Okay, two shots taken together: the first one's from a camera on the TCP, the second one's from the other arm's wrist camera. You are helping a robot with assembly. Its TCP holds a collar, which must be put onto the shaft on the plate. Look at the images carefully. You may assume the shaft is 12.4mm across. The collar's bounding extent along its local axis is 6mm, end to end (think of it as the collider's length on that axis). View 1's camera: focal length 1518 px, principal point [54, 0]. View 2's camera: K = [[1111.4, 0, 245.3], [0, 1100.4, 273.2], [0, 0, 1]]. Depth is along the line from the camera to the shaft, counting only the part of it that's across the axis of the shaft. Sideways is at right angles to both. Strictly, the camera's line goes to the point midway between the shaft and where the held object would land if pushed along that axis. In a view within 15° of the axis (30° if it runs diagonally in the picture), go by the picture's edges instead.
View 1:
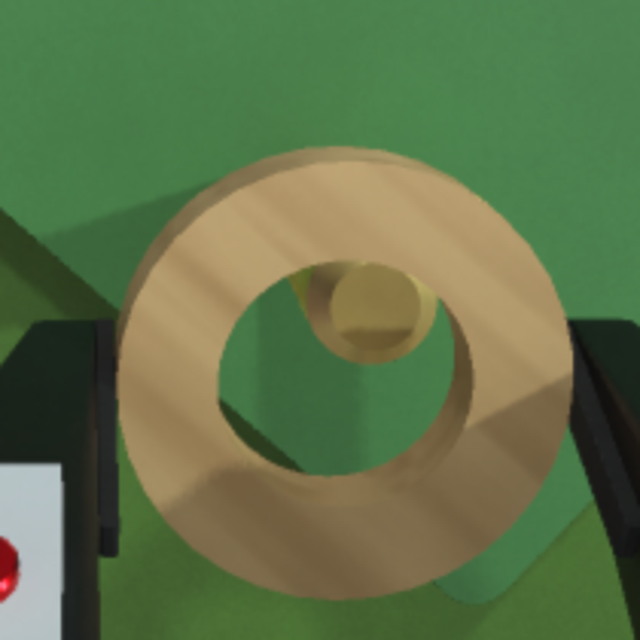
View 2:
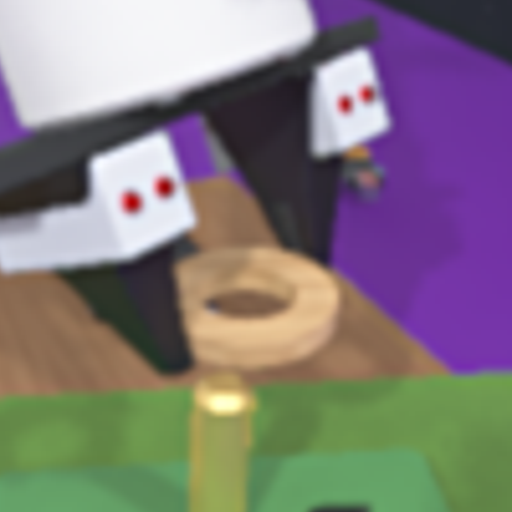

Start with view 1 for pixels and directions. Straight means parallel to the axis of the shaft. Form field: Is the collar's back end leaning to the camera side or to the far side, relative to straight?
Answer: The back end leans 2° to the far side.
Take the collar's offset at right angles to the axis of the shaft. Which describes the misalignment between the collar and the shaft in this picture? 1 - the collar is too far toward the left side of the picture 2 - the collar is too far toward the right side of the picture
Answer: 1
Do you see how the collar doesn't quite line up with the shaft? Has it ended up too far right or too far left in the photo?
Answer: It's ended up too far left.
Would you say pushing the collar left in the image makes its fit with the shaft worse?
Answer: Yes
